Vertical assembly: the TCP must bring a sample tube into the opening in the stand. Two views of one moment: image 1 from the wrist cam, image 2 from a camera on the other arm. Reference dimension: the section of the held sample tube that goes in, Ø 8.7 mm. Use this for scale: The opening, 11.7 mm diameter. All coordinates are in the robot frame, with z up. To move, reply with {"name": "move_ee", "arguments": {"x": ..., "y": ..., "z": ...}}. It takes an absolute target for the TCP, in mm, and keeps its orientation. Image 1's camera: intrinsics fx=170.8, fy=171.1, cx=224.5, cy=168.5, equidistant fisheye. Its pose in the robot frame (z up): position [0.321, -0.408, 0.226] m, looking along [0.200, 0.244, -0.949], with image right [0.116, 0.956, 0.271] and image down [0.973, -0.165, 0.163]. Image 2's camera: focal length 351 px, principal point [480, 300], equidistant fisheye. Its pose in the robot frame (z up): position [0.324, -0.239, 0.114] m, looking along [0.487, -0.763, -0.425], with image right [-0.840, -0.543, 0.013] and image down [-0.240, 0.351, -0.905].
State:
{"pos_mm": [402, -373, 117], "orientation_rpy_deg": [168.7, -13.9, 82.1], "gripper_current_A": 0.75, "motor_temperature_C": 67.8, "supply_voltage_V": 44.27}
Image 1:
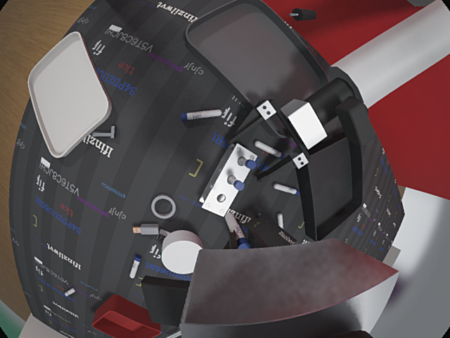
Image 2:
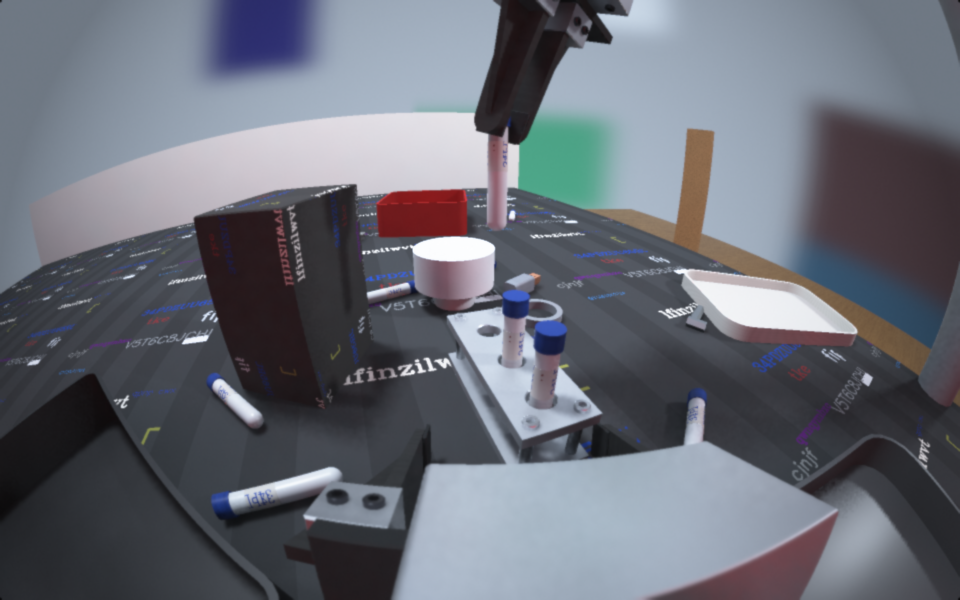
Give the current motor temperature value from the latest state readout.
67.8 C
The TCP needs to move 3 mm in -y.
{"name": "move_ee", "arguments": {"x": 402, "y": -376, "z": 117}}
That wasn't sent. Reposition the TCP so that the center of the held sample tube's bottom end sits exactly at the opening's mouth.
{"name": "move_ee", "arguments": {"x": 401, "y": -368, "z": 69}}
